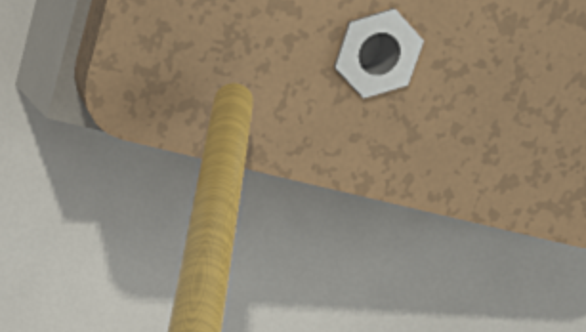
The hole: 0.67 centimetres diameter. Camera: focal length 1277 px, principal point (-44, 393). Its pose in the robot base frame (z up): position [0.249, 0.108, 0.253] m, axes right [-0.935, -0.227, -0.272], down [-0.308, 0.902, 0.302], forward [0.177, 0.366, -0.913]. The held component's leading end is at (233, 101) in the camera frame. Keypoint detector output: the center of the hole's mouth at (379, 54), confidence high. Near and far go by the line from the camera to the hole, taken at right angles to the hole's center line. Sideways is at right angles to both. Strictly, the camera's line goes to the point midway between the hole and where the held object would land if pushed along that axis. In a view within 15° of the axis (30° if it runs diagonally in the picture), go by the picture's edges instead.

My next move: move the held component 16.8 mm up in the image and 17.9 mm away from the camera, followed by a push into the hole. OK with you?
Not yet. Swing the held component's back end 19° up in the image and 6° away from the camera, pivoting on its leading end. Then make that move, and push it straight in.
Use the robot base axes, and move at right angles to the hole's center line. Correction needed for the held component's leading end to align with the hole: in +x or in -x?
-x
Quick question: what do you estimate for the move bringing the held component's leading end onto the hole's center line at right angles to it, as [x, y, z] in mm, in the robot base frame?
[-20.7, -11.6, -6.2]
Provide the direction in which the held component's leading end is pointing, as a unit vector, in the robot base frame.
[0.09, -0.29, -0.95]
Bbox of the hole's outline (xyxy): [358, 32, 400, 75]
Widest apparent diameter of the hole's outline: 46 px
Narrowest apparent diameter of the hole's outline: 40 px
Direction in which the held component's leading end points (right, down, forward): [0.24, -0.58, 0.78]
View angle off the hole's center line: 19°
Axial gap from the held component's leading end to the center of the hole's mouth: 5.7 mm
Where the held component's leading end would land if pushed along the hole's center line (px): (225, 95)
